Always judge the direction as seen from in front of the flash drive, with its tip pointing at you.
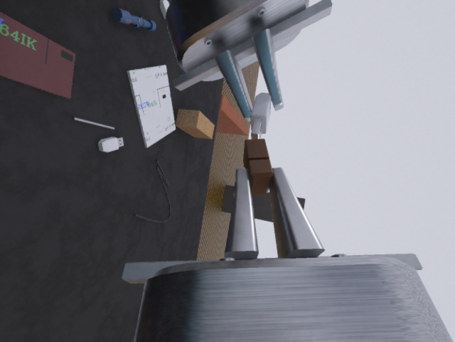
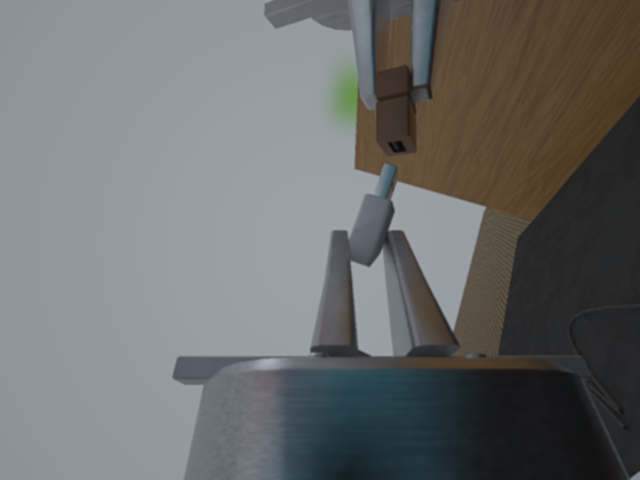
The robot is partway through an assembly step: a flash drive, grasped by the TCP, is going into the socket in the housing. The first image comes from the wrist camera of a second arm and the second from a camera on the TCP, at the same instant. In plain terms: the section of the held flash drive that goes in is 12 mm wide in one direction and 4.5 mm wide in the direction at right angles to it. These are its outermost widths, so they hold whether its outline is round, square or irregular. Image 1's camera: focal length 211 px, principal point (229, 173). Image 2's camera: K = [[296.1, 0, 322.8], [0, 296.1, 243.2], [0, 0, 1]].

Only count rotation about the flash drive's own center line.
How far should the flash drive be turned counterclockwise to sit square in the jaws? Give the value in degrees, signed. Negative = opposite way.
18

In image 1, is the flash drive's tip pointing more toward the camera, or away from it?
Toward

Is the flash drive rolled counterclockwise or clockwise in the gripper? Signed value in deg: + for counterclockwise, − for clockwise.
-18
